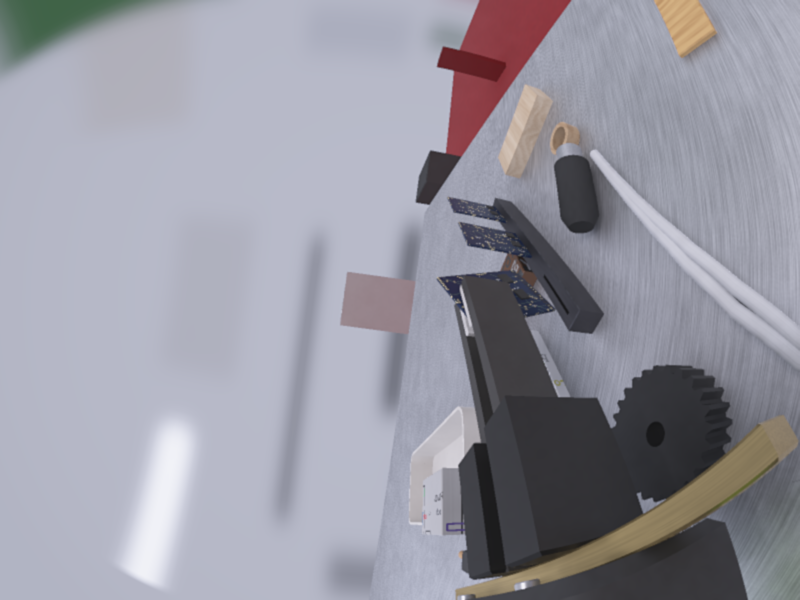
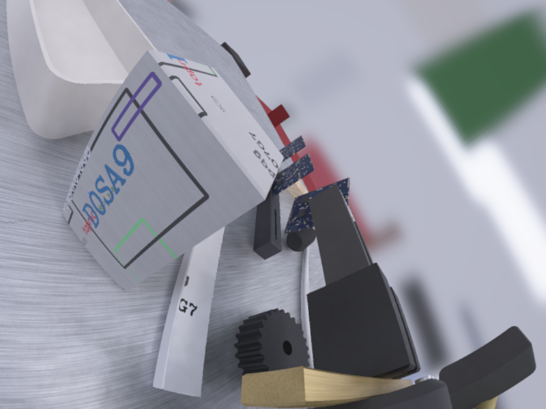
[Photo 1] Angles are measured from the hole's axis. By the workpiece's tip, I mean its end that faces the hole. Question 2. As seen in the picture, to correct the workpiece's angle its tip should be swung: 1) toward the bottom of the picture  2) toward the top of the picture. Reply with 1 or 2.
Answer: 1
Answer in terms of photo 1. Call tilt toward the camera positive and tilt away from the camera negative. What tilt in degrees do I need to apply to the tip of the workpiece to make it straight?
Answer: +18°
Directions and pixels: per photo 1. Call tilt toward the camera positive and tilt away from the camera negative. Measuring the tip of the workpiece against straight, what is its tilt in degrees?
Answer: -18°
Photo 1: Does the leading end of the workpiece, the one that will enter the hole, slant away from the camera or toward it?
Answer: away
